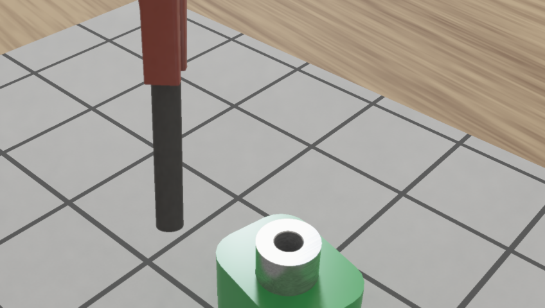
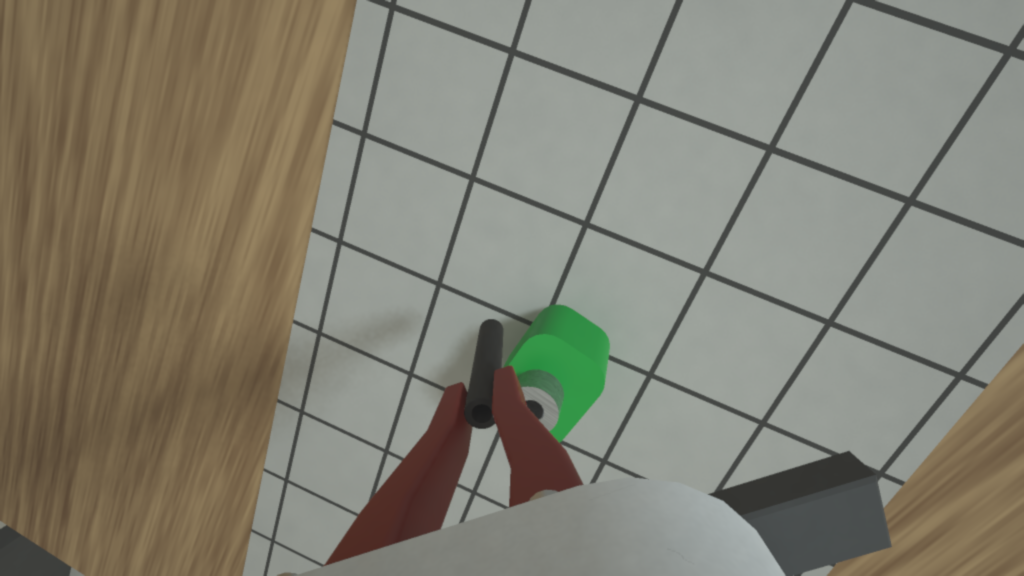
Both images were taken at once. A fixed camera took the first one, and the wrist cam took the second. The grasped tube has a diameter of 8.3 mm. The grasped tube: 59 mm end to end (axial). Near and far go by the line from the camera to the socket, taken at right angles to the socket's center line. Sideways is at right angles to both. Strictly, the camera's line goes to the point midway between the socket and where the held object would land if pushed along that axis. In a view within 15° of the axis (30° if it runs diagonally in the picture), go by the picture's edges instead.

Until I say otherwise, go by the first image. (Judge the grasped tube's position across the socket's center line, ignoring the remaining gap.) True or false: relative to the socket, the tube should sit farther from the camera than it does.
False
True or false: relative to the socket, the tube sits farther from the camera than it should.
True
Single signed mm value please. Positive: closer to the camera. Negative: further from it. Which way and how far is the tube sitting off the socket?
-2.3
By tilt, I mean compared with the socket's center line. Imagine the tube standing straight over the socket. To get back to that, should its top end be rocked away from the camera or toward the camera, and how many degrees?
Toward the camera, 14 degrees.
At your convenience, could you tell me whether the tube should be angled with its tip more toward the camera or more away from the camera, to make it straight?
Away
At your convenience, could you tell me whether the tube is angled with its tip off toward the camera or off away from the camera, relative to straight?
Toward
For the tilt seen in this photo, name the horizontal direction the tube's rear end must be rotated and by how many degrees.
Left, 2°
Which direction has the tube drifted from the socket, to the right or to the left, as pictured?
It has drifted to the left.
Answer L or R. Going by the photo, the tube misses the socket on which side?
L
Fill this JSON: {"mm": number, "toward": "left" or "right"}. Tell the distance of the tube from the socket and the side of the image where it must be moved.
{"mm": 36.3, "toward": "right"}
